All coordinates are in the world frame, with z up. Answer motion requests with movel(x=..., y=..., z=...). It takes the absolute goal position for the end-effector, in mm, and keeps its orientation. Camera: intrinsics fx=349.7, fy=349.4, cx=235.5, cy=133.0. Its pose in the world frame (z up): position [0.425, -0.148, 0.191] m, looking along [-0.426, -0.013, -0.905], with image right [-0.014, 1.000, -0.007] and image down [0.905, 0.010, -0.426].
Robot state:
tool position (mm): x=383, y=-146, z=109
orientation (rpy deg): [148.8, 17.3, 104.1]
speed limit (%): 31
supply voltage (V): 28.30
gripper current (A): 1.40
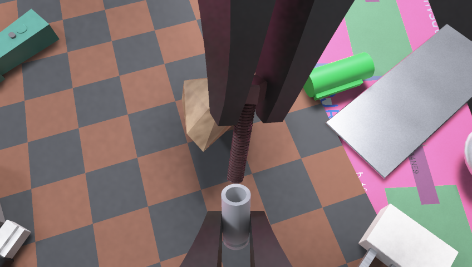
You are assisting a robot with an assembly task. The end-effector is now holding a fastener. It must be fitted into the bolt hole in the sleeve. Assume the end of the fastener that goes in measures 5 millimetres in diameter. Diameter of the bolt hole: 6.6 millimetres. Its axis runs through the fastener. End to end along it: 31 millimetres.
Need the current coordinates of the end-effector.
x=383, y=-146, z=109
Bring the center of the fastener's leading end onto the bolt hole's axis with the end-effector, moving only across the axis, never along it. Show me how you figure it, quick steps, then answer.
Now at x=383, y=-146, z=109
Move by x=-2, y=0, z=-1
x: 383 - 2 = 381
y: -146 + 0 = -146
z: 109 - 1 = 108
Final answer: movel(x=381, y=-146, z=108)
